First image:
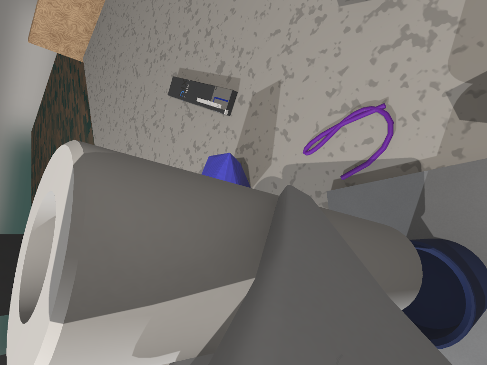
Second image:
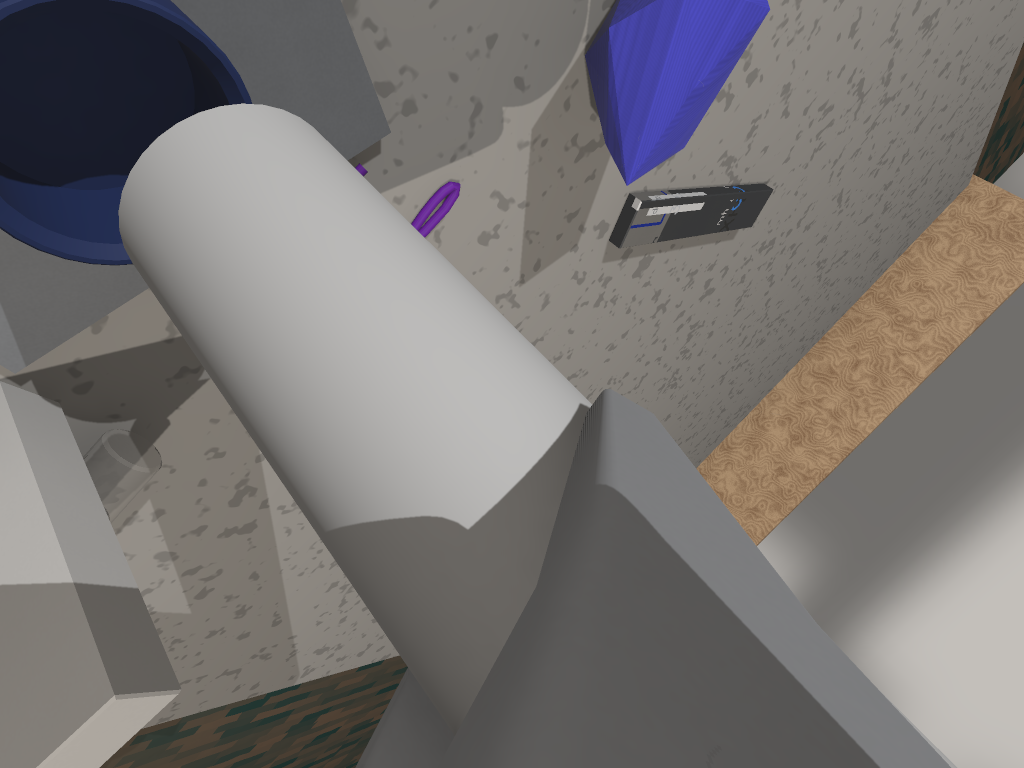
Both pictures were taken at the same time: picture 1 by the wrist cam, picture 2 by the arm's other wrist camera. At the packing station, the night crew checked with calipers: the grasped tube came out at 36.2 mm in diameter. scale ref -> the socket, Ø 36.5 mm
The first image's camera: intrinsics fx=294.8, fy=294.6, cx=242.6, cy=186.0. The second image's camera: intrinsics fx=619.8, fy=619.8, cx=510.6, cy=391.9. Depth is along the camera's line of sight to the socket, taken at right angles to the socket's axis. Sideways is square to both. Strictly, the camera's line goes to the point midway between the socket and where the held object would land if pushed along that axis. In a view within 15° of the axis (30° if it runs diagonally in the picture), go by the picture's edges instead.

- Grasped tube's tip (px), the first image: (373, 266)
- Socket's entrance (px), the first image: (410, 292)
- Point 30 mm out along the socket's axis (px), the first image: (382, 305)
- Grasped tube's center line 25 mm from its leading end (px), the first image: (342, 265)
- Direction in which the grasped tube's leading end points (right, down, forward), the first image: [0.73, 0.20, 0.66]
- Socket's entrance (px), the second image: (121, 146)
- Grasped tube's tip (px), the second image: (241, 212)
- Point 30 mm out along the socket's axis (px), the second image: (194, 249)
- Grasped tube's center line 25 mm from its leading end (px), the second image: (321, 307)
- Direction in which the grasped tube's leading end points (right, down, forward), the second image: [-0.64, -0.67, 0.38]
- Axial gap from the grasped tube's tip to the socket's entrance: 12.8 mm
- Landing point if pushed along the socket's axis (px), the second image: (211, 175)
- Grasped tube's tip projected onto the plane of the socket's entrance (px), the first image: (385, 264)
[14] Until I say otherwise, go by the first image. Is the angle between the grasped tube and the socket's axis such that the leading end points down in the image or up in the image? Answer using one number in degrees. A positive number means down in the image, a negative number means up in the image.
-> +6
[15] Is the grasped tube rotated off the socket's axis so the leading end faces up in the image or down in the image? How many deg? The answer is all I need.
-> 6° down
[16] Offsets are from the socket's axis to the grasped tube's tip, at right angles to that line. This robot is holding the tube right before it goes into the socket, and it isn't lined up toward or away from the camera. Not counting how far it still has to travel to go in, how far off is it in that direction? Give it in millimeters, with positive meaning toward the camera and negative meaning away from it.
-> -4.5 mm
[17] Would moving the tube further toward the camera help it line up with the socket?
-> Yes
